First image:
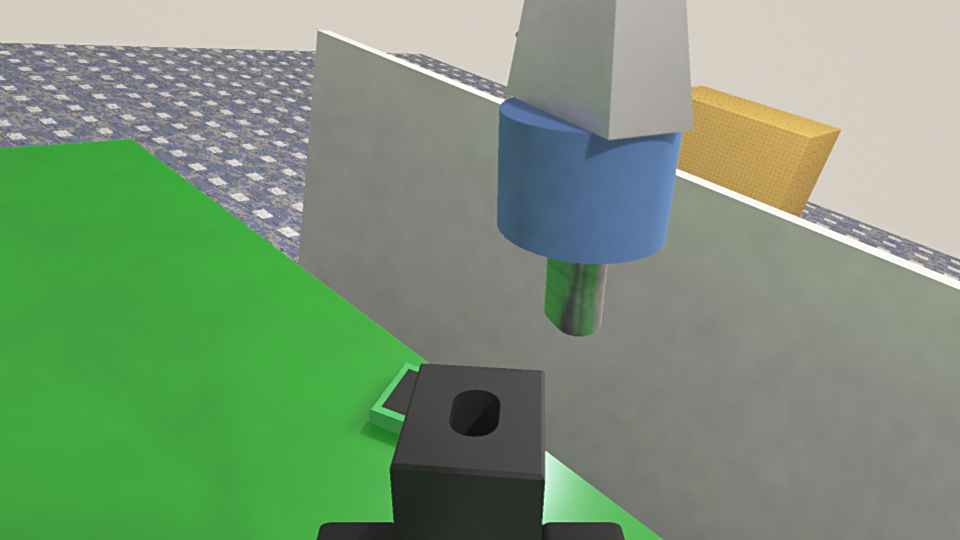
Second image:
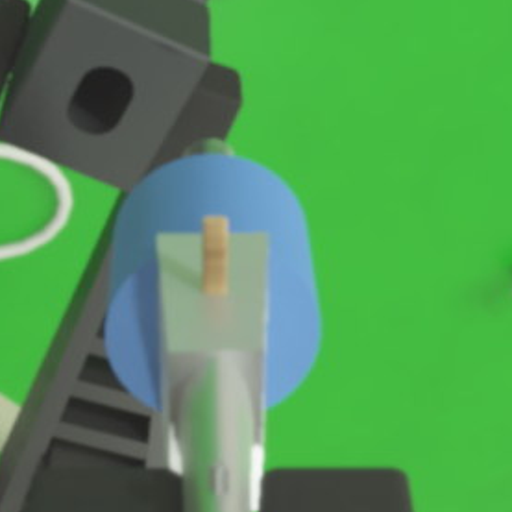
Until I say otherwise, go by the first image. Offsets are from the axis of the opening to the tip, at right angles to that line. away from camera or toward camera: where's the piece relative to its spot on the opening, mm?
away from camera, 3.5 mm
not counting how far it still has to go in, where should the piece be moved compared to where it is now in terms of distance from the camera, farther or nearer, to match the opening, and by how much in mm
nearer, 3.5 mm
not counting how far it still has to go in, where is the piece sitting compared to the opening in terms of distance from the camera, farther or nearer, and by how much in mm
farther, 3.5 mm
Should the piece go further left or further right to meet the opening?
left
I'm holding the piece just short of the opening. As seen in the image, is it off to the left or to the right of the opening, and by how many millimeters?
To the right, 9.6 mm
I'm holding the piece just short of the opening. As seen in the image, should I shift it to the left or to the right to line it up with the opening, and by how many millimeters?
To the left, 9.6 mm
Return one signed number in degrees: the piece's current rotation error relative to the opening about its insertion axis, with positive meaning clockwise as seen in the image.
-27
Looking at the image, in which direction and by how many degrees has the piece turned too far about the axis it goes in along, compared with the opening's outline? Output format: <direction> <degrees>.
counterclockwise 27
